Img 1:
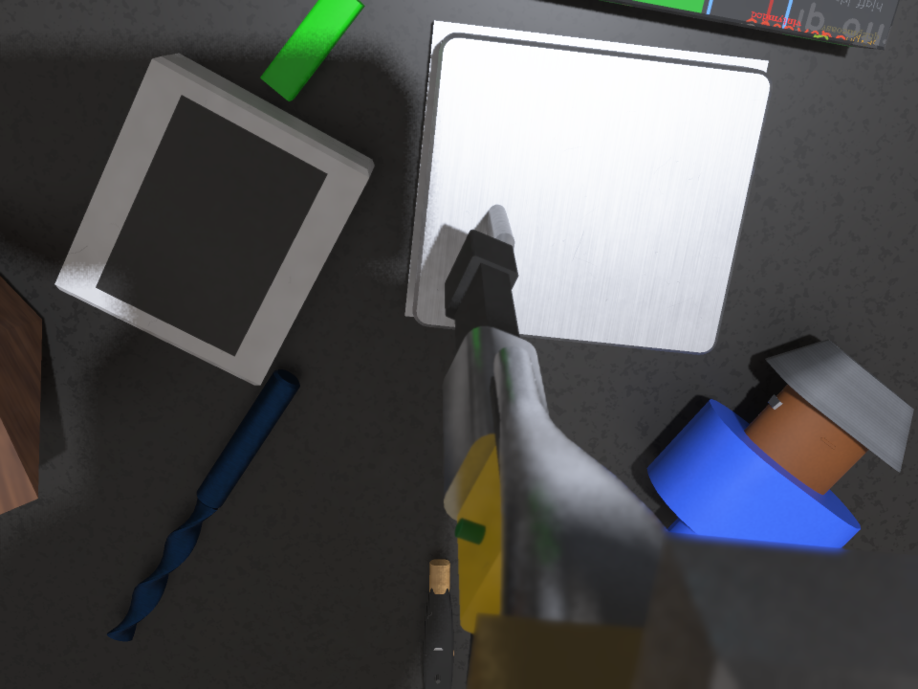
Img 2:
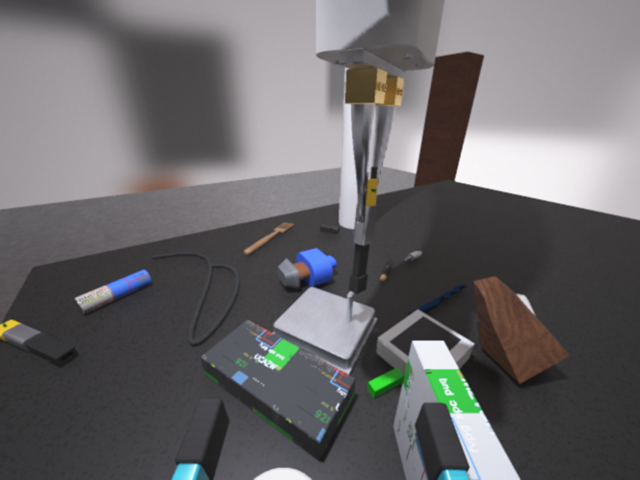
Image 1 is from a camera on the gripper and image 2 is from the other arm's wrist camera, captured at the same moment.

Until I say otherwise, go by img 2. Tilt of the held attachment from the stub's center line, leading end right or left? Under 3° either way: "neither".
neither
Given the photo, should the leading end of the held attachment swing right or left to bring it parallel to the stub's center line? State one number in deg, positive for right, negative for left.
1
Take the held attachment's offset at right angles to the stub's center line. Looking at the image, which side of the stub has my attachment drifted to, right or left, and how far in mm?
Right, 5 mm
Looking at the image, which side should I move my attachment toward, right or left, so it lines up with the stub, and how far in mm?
Left, 5 mm
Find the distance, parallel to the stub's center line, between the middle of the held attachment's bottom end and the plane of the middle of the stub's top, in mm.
5 mm
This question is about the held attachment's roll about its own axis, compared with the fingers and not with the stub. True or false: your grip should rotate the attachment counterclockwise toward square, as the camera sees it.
True
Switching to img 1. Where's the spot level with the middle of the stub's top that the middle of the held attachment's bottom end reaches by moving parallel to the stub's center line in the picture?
[477, 259]
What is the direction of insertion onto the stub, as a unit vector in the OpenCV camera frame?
[-0.01, -0.34, 0.94]
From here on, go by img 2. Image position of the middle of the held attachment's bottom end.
[357, 289]
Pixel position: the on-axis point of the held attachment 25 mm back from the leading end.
[360, 262]
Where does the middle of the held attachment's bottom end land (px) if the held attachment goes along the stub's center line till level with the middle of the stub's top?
[356, 294]
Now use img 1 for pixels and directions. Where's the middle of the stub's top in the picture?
[503, 252]
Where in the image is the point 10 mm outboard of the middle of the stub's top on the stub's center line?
[506, 265]
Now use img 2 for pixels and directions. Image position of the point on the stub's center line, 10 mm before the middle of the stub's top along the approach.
[351, 284]
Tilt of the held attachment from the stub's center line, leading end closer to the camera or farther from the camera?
closer
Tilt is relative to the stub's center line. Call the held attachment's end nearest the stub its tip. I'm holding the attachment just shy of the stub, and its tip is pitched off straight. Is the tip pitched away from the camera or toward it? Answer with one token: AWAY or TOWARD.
TOWARD
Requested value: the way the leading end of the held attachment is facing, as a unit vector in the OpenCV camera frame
[-0.05, 0.94, 0.32]
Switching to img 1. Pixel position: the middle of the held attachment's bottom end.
[478, 265]
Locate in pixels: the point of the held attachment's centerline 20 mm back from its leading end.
[482, 309]
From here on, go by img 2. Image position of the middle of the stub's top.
[350, 294]
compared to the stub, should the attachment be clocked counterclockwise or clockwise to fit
counterclockwise
